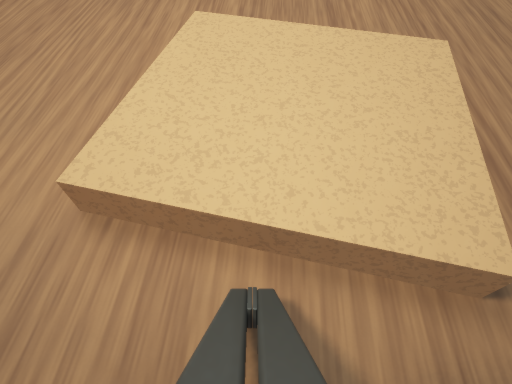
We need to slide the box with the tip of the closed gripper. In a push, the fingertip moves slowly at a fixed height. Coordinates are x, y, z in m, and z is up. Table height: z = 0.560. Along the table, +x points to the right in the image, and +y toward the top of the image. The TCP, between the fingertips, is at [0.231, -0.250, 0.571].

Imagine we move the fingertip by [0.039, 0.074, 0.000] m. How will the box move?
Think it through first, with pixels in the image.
The push goes from [252, 295] to [321, 165].
In the image, it goes mostly up.
The center of mass is at [295, 111].
The push's line passes right of the center of mass.
Pushing up, right of the center of mass, turns it counterclockwise.
Answer: It slides, and turns counterclockwise by about 10° (seen from above).
